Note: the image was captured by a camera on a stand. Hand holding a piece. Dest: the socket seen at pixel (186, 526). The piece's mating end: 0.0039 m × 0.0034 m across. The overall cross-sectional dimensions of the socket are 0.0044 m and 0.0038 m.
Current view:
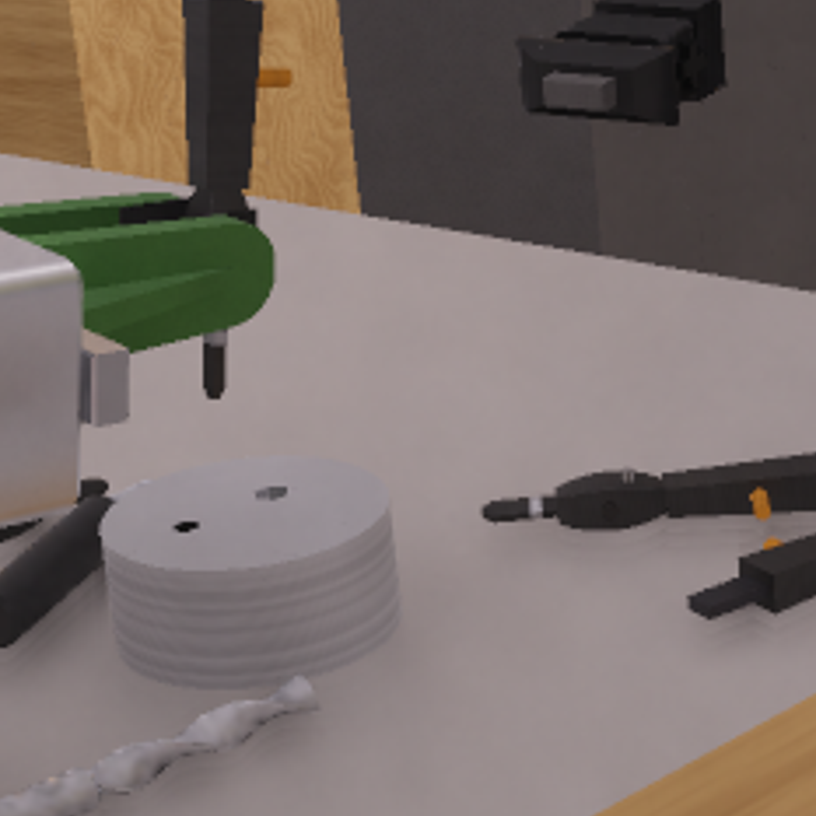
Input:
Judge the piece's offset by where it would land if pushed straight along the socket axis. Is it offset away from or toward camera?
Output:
Toward
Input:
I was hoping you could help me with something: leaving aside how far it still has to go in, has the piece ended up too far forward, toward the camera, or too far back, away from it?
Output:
forward
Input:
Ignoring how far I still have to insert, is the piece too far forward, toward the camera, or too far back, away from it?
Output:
It's too far forward.
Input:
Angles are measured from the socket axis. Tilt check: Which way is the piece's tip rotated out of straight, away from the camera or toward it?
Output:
The tip is rotated 11° toward the camera.
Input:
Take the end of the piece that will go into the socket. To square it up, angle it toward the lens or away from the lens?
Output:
Away from the lens
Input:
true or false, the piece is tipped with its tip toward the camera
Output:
true
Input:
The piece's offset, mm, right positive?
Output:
7 mm
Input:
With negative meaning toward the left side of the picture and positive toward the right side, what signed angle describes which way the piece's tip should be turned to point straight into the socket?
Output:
+9°
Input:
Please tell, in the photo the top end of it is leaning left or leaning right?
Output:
right
